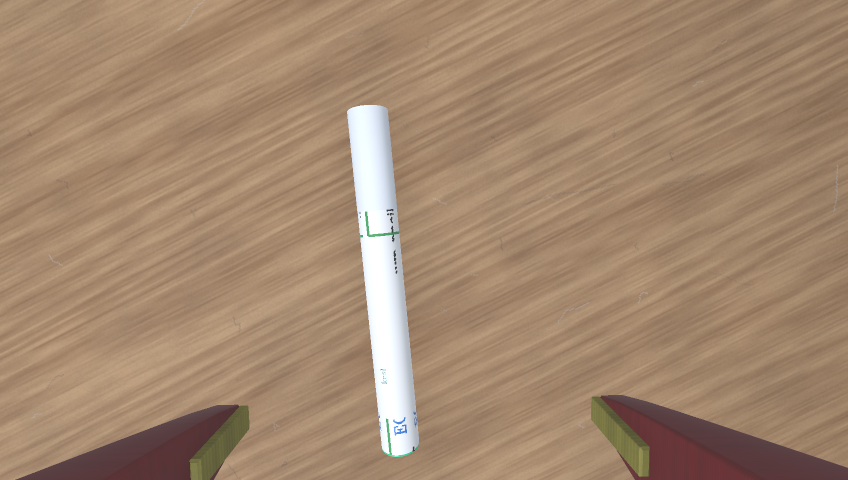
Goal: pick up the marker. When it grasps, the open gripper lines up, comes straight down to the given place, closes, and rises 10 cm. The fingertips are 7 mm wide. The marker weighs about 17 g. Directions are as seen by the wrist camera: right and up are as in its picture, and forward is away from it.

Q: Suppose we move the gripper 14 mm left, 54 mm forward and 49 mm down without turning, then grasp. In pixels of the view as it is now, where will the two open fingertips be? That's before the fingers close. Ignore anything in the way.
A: [276, 473] and [497, 466]

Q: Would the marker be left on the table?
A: Yes

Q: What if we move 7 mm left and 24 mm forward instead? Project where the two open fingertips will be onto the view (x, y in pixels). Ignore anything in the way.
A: [261, 381] and [536, 375]

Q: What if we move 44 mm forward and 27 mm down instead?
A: [303, 431] and [539, 424]

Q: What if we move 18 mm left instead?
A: [183, 416] and [524, 407]

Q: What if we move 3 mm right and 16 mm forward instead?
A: [283, 391] and [575, 383]

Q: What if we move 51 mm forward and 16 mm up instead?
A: [309, 317] and [533, 312]

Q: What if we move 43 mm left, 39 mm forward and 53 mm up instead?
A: [183, 223] and [428, 219]

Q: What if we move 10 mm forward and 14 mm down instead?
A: [266, 446] and [574, 437]
